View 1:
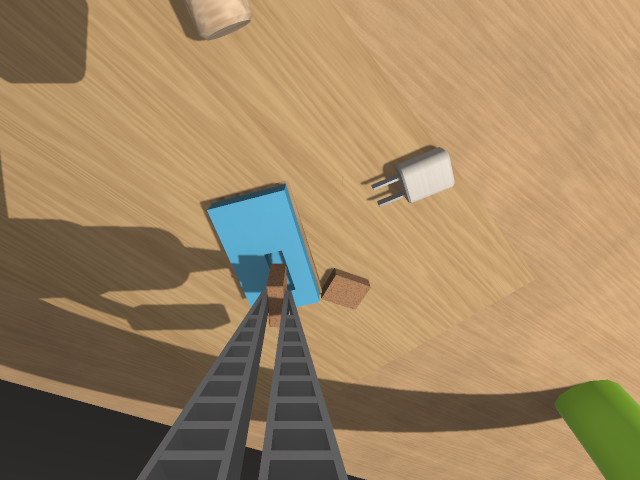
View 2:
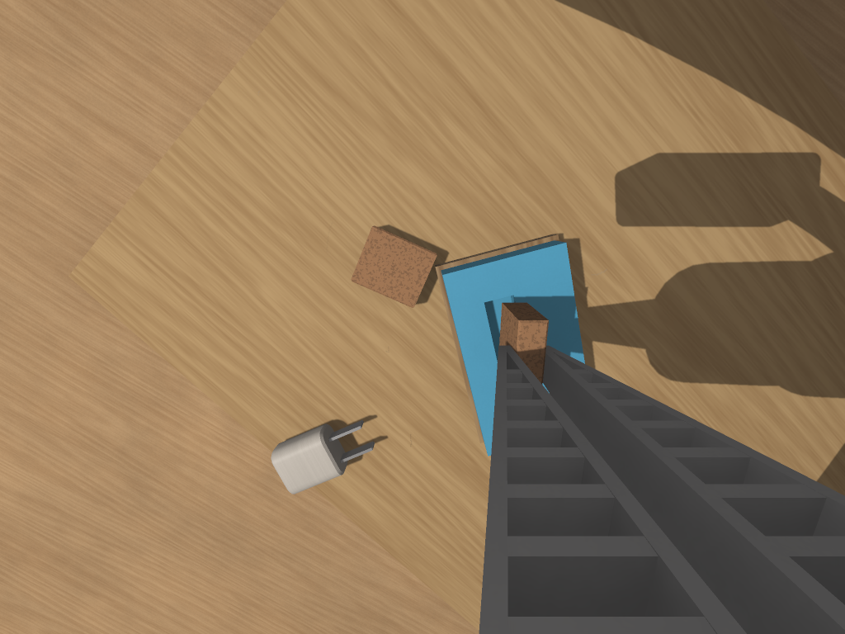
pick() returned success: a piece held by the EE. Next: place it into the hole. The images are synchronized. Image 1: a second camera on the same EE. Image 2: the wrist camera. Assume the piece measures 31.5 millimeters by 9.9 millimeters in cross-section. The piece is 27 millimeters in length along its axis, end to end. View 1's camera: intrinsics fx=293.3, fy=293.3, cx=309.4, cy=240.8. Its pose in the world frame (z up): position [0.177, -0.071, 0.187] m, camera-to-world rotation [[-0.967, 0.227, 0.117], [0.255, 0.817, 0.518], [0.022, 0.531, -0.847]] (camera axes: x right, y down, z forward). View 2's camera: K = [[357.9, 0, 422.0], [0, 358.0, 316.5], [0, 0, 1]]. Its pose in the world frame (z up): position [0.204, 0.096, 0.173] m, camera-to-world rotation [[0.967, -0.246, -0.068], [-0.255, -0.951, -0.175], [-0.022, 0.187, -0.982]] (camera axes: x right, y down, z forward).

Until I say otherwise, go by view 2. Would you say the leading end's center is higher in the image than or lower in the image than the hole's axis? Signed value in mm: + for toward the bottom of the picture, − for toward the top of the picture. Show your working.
Leading end at (511, 339), hole at (506, 335)
Gap along the axis ≈ 9.5 mm
Pushed straight in, it lands at (506, 332)
Its miss has a component of 3.7 px toward the top of the picture
Scale that way ≈ 2.18 px/mm
Offset = 3.7 / 2.18 = 1.7 mm
=> -1.7
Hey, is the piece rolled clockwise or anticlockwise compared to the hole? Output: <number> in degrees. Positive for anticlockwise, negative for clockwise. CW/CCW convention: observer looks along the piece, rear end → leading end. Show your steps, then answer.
Across its leading end, its midline runs from (501, 339) to (521, 339)
Matched to the hole, that would run from (501, 341) to (521, 336)
So it's rolled about 15° clockwise
=> -15
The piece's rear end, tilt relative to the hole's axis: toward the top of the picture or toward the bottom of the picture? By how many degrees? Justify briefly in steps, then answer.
Leading end at (511, 339)
20 mm back along its center line: (524, 357)
If it were straight, that would be at (524, 357)
The difference has a component of 0.0 px toward the bottom of the picture
At about 2.61 px/mm, that's 0.0 / 2.61 = 0.0 mm
Its rear end leans asin(0.0 / 20) = 0° that way
=> 0°
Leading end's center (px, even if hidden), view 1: (279, 282)
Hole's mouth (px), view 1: (280, 272)
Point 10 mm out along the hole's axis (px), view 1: (279, 280)
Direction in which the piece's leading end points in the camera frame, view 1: [0.00, -0.46, 0.89]
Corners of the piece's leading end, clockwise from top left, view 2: (503, 303), (524, 303), (519, 372), (499, 372)
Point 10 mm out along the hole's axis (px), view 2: (512, 343)
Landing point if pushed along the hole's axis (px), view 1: (281, 274)
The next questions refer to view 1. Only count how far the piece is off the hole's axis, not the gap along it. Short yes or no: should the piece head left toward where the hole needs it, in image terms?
Yes
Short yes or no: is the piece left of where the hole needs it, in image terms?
No
